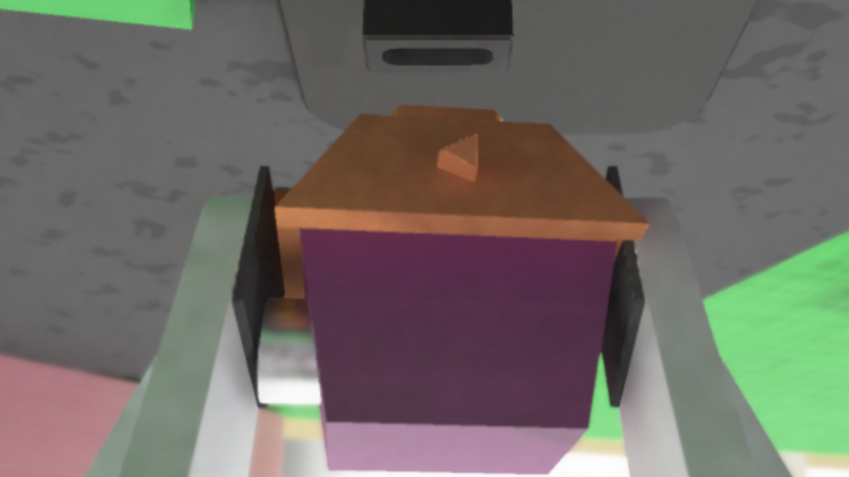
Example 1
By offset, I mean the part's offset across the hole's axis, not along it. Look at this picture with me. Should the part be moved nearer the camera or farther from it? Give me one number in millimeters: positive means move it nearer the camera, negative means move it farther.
-2.4 mm
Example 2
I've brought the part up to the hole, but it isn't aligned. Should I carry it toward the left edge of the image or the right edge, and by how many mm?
The left edge, 0.8 mm
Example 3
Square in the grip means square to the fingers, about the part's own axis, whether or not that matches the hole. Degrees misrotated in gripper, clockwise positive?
+5°
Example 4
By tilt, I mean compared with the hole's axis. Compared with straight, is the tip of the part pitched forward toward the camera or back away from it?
The tip is pitched back away from the camera.
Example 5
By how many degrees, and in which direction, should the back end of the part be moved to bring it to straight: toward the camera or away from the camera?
4°, away from the camera
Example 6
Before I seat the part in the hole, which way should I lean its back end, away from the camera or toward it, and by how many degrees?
Away from the camera, by 4 degrees.
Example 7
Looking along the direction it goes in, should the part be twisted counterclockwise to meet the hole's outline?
Yes.
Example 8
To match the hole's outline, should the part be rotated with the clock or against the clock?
against
